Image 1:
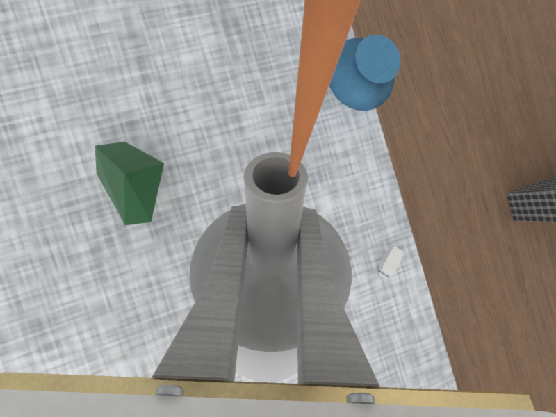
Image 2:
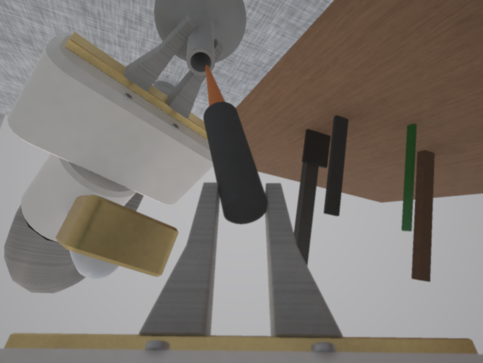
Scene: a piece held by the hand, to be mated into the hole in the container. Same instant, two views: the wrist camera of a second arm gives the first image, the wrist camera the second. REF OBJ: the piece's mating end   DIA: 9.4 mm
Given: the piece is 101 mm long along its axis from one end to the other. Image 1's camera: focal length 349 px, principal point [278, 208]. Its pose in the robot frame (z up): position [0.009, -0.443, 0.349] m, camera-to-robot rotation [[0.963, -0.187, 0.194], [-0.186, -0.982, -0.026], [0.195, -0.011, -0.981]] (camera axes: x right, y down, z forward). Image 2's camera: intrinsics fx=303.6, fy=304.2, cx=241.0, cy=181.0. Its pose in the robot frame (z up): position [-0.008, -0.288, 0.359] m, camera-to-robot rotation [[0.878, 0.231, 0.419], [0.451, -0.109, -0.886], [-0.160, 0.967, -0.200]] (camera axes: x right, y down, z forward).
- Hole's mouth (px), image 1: [275, 175]
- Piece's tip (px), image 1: [292, 174]
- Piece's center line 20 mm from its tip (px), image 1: [307, 104]
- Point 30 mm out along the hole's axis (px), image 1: [281, 66]
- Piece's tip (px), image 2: [206, 66]
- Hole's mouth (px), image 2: [200, 62]
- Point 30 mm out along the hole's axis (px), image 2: [200, 92]
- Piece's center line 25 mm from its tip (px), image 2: [213, 91]
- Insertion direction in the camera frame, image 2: [-0.09, -0.75, 0.66]
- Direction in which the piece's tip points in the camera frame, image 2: [-0.21, -0.73, 0.65]
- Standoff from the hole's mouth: 0.03 cm
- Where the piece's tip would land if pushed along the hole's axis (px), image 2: [206, 66]
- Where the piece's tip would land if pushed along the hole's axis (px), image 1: [292, 174]
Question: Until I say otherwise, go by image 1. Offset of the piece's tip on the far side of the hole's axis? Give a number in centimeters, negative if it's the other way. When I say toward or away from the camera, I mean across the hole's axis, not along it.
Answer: 0.06
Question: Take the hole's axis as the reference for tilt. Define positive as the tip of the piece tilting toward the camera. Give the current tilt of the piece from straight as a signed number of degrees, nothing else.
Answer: 5
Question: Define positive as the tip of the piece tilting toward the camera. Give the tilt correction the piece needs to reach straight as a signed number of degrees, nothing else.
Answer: -5
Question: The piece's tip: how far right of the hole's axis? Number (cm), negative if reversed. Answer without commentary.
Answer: 0.39
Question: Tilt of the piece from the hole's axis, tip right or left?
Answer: Left
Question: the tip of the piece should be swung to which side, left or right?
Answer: right
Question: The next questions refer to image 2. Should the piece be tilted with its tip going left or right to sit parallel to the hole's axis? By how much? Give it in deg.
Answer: 7 degrees right
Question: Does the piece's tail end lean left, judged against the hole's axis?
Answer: No
